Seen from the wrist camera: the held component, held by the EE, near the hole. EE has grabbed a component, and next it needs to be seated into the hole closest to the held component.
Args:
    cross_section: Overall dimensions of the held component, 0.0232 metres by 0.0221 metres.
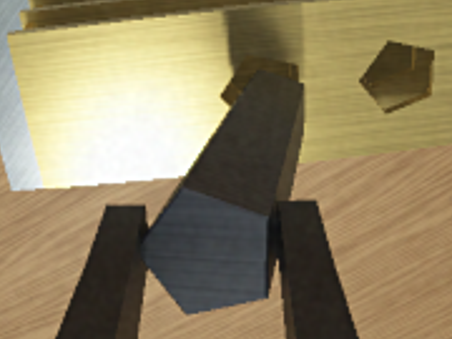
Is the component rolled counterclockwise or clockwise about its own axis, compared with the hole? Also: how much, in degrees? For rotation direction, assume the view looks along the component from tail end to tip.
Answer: 3 degrees clockwise
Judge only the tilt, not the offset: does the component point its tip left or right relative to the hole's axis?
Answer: right
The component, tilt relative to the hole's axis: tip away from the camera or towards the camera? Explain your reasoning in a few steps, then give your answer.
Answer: Tip at (271, 106)
50 mm back along its center line: (249, 158)
If it were straight, that would be at (297, 208)
The difference has a component of 53.2 px towards the camera
At about 3.47 px/mm, that's 53.2 / 3.47 = 15.3 mm
Its tail end leans asin(15.3 / 50) = 18° that way, so its tip points away from the camera
So: away
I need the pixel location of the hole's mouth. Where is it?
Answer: (263, 91)
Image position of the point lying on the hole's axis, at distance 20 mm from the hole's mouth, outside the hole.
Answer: (271, 124)
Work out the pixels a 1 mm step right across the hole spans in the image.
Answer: 3.2
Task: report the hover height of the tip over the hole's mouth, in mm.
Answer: 9.8
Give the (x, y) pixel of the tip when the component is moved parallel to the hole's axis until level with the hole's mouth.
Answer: (267, 91)
